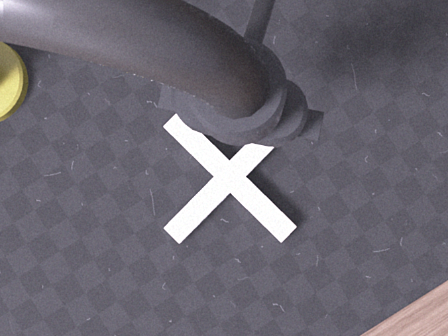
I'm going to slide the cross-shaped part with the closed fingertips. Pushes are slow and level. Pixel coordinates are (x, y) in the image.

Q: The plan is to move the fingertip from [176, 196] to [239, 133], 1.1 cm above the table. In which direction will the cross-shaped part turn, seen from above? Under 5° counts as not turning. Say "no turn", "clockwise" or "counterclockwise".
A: clockwise
